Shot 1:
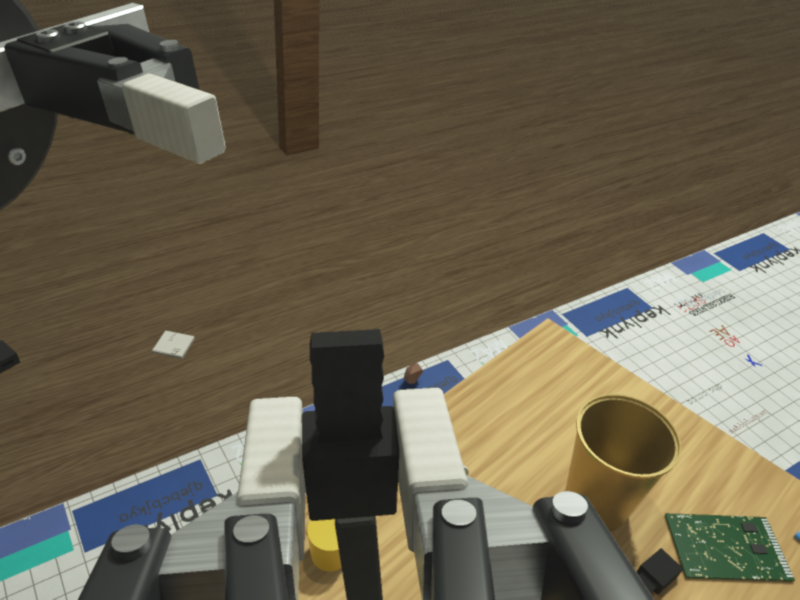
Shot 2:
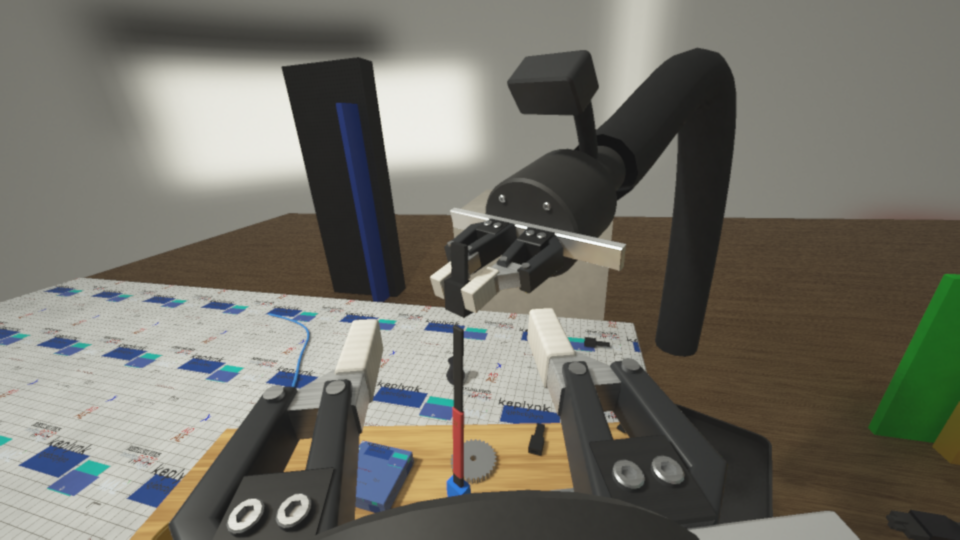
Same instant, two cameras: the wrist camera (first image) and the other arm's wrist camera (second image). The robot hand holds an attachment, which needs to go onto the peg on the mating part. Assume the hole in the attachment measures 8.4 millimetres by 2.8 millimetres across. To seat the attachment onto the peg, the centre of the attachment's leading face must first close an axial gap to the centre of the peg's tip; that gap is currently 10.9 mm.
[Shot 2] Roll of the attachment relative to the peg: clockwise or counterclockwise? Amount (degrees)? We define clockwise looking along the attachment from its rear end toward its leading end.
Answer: 0.0 deg
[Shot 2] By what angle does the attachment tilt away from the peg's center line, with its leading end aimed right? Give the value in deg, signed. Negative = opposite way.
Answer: 0.7
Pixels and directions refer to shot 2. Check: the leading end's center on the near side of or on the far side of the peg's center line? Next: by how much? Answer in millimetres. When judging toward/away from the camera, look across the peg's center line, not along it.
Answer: Far side, 1 mm
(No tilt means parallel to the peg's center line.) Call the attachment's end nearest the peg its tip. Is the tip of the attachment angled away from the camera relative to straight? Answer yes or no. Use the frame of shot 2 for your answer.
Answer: no
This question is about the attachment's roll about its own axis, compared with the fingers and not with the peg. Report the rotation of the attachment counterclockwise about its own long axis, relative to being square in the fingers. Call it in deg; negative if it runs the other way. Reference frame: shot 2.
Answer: 0.0
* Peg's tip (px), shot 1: (355, 519)
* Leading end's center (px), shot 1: (351, 494)
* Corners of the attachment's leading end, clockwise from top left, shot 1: (308, 473), (391, 467), (397, 515), (309, 522)
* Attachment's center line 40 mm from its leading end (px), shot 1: (346, 342)
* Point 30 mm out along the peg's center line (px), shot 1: (342, 420)
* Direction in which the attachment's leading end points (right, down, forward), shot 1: [-0.02, 0.73, 0.69]
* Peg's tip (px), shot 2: (458, 327)
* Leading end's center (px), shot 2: (460, 310)
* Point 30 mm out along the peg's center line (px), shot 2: (458, 282)
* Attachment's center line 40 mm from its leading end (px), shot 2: (459, 245)
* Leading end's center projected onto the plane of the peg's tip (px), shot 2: (460, 326)
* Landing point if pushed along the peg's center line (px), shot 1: (355, 526)
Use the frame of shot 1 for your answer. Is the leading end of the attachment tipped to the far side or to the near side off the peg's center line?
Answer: Far side
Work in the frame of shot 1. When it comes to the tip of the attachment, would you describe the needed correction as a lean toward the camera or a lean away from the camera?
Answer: Toward
